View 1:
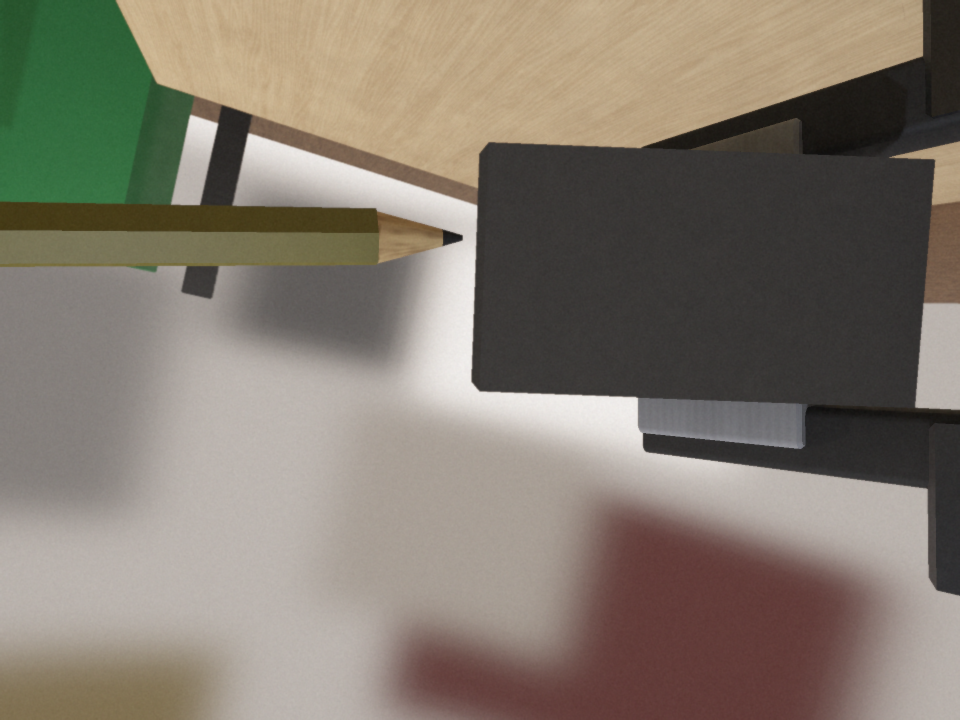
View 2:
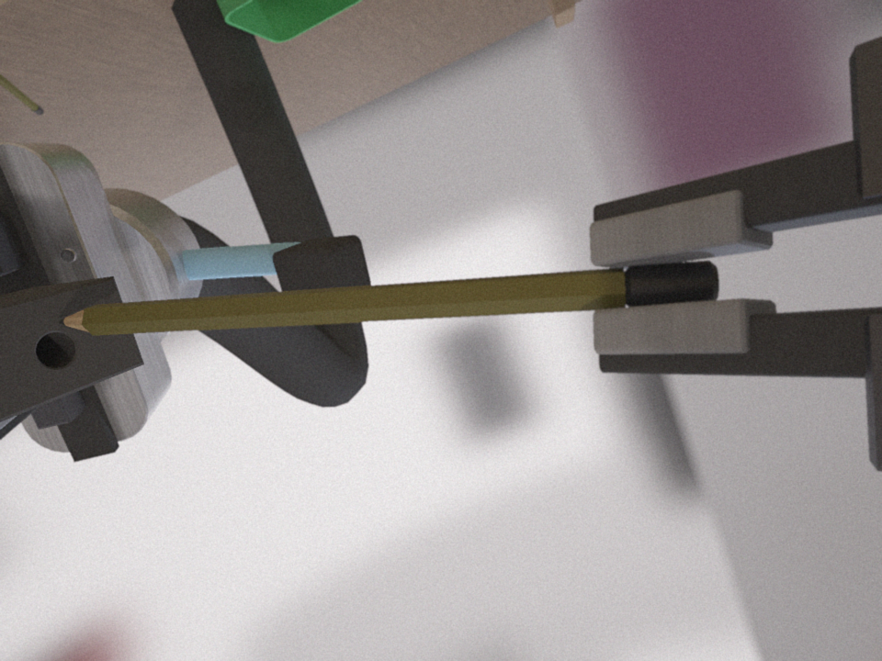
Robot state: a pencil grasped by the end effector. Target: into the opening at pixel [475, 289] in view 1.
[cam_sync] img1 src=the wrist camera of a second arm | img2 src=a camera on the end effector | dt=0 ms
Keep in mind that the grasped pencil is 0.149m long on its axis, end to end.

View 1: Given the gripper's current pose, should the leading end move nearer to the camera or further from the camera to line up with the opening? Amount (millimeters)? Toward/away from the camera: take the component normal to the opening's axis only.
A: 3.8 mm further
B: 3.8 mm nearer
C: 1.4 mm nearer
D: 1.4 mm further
D
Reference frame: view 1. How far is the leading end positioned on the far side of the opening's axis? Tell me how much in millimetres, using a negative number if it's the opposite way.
-1.4
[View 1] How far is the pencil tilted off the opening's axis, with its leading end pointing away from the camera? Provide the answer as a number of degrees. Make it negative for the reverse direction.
15
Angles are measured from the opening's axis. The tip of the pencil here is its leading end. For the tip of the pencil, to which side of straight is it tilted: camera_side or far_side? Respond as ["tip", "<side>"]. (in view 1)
["tip", "far_side"]
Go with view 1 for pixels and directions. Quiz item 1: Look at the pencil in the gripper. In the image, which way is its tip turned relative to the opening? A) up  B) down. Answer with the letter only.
A
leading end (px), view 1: (462,237)
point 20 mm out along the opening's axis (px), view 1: (331,284)
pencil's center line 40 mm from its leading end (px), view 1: (133,235)
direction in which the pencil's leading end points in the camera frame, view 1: [0.97, -0.04, 0.25]
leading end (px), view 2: (59,322)
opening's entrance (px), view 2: (57,350)
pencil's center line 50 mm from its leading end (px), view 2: (227,311)
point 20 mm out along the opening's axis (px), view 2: (98,349)
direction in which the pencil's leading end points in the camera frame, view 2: [-0.95, 0.04, 0.30]
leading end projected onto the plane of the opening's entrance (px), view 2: (55,322)
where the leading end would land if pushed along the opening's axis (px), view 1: (477,238)
